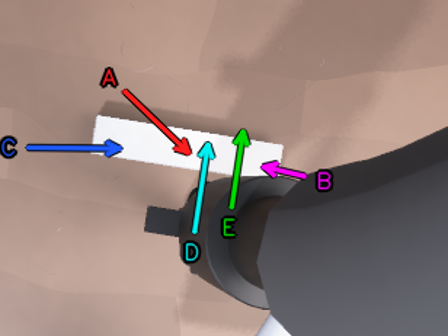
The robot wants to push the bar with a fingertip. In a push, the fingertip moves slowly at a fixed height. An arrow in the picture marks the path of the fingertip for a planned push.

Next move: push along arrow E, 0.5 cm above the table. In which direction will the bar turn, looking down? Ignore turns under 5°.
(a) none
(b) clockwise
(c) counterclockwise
c

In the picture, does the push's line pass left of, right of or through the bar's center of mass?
Right of it

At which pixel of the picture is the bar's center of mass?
(184, 149)

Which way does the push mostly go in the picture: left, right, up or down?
up
